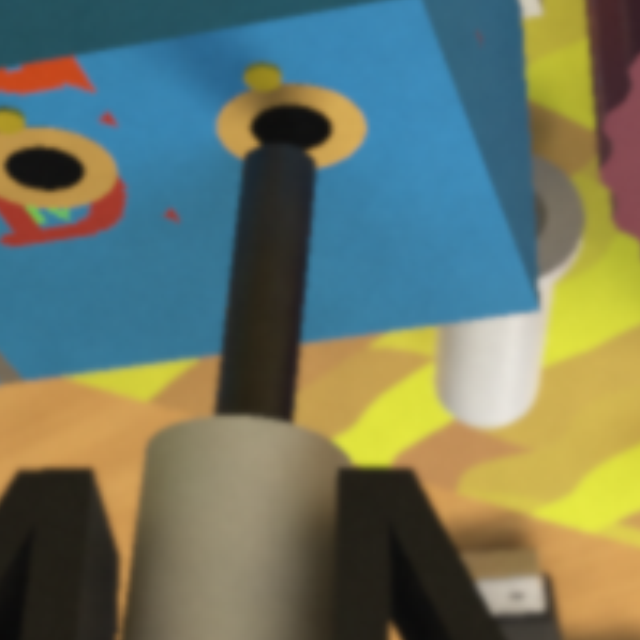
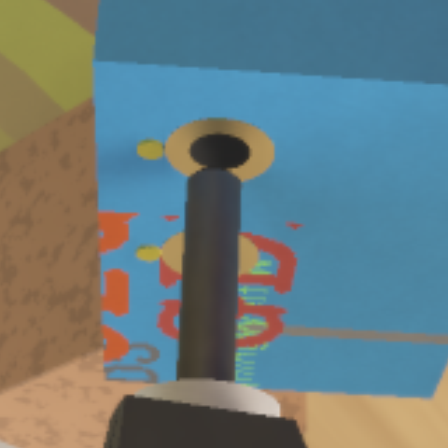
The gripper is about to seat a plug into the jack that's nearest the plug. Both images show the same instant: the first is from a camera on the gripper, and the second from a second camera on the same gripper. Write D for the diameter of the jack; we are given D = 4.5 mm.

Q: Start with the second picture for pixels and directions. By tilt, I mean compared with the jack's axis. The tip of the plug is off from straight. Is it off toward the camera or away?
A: toward
